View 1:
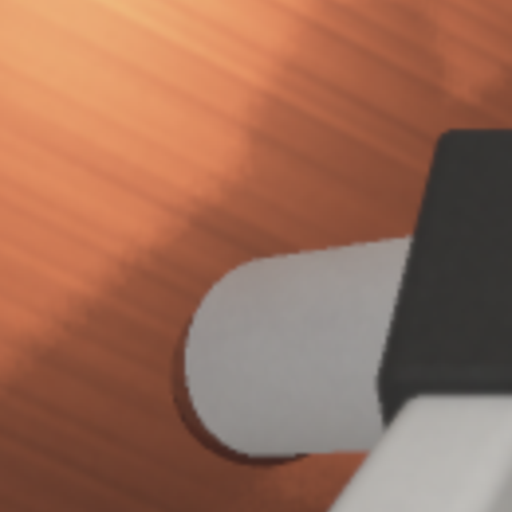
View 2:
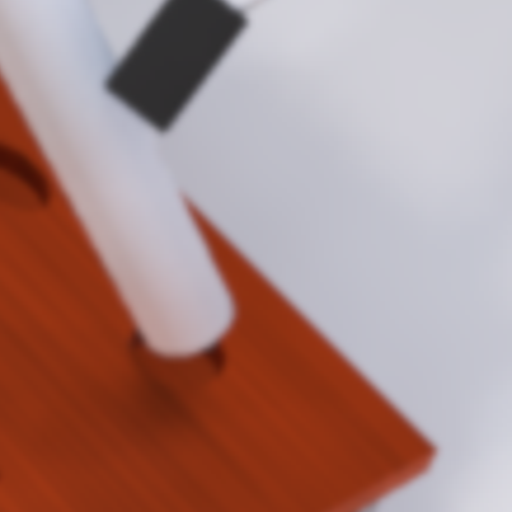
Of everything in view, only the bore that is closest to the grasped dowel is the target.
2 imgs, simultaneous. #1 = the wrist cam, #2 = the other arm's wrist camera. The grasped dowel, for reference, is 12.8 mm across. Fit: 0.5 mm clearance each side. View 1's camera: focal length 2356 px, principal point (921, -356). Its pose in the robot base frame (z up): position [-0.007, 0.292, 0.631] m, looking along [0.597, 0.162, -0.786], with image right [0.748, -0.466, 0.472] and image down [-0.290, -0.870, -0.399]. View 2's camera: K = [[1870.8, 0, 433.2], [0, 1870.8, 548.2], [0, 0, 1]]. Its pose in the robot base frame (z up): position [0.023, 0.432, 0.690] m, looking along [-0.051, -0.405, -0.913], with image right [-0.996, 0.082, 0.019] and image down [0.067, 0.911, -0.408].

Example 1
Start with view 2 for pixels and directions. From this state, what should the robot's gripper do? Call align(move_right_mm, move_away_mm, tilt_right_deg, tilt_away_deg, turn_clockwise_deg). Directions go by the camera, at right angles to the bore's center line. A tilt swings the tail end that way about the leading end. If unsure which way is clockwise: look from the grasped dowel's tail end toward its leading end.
align(-0.4, 2.5, 29, 5, 0)
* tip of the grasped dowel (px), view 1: (271, 355)
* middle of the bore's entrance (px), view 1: (272, 366)
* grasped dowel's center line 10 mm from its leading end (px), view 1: (357, 346)
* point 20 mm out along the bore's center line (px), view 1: (297, 422)
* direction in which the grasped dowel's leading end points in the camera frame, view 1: [-0.73, 0.25, 0.64]
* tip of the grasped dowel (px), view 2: (188, 319)
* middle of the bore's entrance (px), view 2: (177, 351)
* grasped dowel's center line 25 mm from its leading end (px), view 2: (121, 188)
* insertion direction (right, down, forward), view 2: [-0.27, 0.59, 0.76]
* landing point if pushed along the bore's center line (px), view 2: (176, 364)
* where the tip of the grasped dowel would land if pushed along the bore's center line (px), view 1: (261, 333)
